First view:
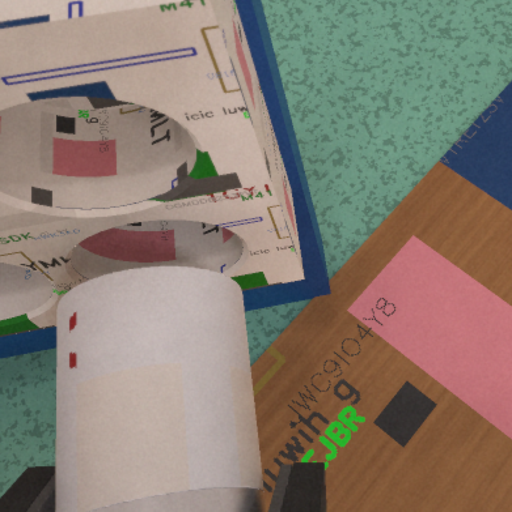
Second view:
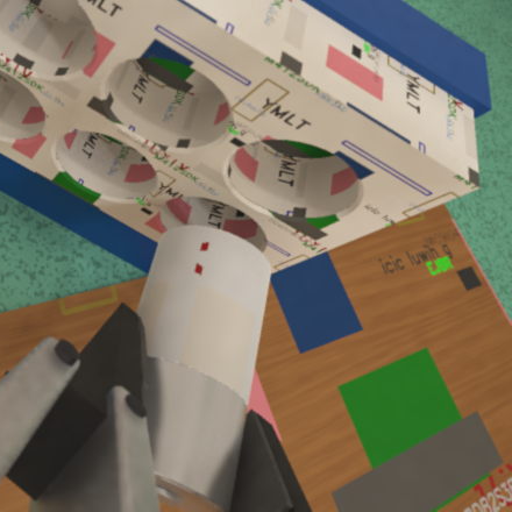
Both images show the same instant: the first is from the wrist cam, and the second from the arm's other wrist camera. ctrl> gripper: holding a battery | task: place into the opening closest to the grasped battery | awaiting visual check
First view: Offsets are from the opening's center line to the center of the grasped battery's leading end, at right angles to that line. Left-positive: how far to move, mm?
-1.7 mm
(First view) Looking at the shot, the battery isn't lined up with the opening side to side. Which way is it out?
Left
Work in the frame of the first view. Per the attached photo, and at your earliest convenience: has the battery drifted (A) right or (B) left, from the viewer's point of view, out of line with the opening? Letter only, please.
B
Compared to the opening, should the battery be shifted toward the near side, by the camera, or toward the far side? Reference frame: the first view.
Toward the far side, 6.7 mm.
